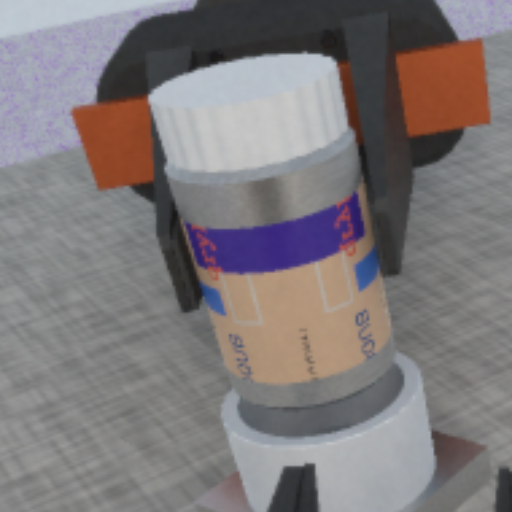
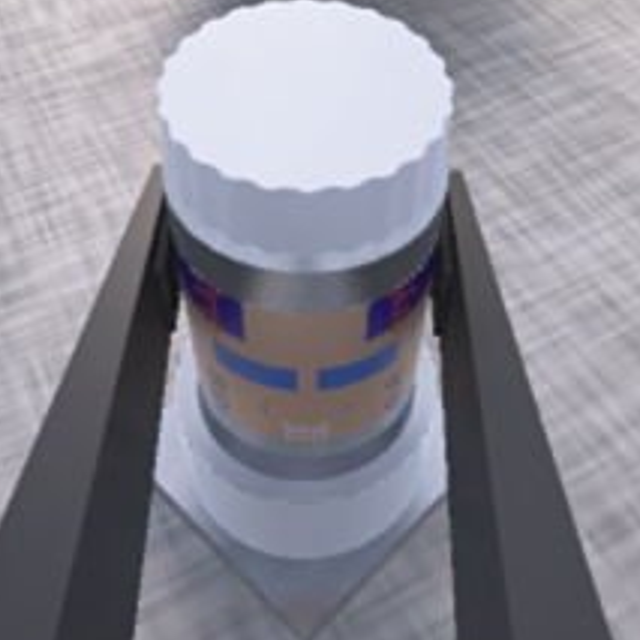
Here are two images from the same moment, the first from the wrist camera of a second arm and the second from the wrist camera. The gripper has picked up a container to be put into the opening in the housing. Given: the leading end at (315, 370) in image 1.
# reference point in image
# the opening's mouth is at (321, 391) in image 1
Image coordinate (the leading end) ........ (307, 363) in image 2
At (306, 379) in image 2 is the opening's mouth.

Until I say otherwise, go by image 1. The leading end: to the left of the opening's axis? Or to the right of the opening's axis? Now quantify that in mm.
0.2 mm left
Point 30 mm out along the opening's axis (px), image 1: (293, 277)
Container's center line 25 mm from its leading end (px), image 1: (291, 274)
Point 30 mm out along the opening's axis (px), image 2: (306, 284)
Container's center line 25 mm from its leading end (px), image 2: (307, 282)
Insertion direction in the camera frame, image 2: [-0.04, 0.65, 0.76]
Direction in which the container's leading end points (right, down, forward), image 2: [-0.04, 0.65, 0.76]
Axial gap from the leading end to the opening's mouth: 5.7 mm
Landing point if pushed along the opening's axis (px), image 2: (308, 380)
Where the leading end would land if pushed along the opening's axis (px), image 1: (320, 391)
